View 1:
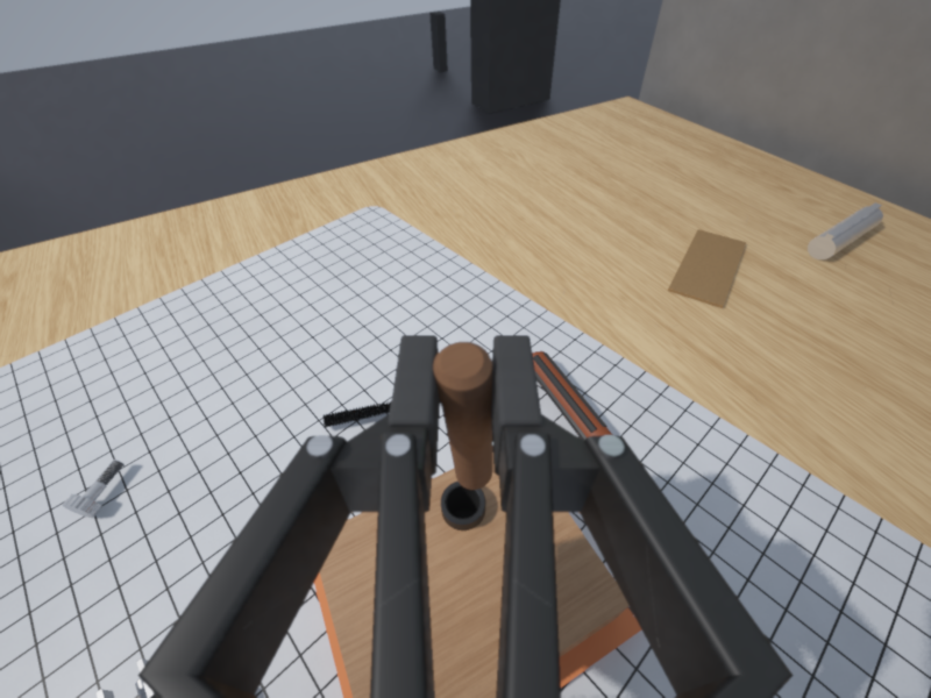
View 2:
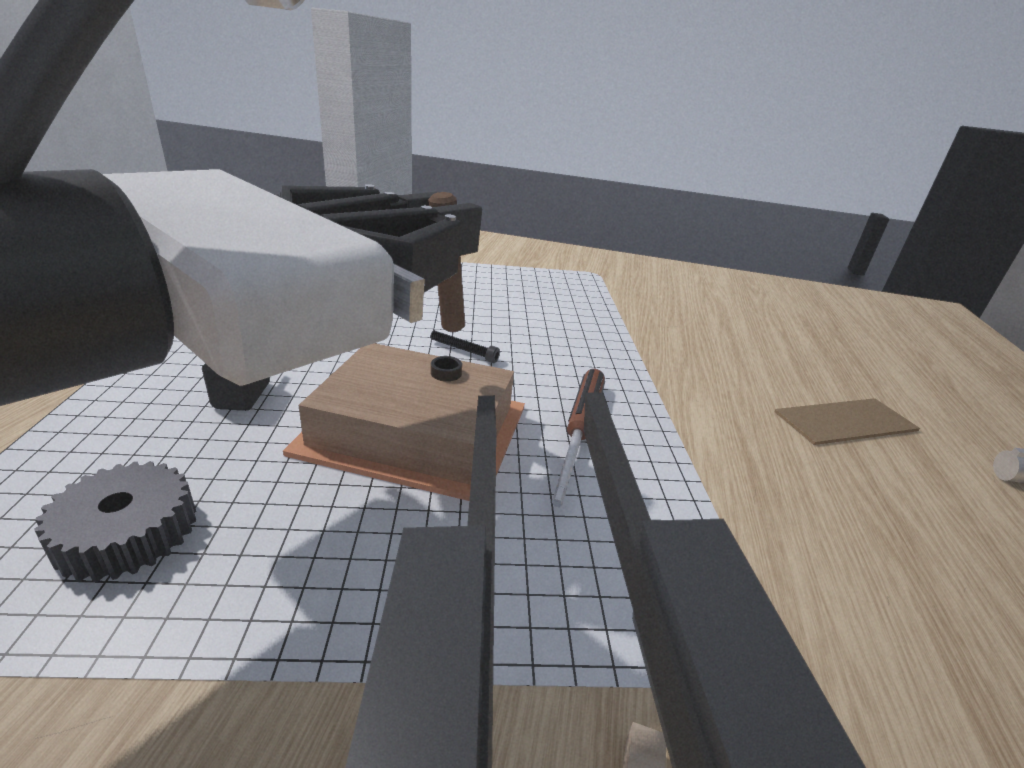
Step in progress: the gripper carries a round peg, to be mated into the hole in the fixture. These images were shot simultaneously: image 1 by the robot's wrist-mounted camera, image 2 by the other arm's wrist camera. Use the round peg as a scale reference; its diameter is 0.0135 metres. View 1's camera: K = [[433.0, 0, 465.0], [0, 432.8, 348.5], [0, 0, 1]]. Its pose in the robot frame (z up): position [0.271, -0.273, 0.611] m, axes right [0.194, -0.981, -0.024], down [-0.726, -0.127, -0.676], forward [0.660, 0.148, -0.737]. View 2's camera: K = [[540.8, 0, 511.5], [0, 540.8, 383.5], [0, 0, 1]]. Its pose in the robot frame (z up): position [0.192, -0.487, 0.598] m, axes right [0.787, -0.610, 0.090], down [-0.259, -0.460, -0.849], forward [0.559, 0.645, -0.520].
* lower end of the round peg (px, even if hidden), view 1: x=474, y=472
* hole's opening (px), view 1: x=463, y=501
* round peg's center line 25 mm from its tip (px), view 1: x=471, y=445
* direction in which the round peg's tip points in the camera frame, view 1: [0.05, 0.58, 0.81]
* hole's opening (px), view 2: x=446, y=362
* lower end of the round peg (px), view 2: x=453, y=328
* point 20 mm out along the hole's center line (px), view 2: x=447, y=332
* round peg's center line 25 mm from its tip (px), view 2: x=450, y=287
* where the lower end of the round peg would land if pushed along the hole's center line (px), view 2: x=452, y=366
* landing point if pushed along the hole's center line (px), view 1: x=474, y=500

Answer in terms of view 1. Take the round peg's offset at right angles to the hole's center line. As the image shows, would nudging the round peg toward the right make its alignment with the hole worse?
Yes

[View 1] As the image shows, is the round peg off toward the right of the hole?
Yes

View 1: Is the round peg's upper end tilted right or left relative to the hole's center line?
left

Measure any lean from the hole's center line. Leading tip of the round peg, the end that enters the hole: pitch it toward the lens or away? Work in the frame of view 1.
Toward the lens

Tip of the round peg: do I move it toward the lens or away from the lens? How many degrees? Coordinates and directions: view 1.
Toward the lens, 7°

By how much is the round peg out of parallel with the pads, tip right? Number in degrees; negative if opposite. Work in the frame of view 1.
3
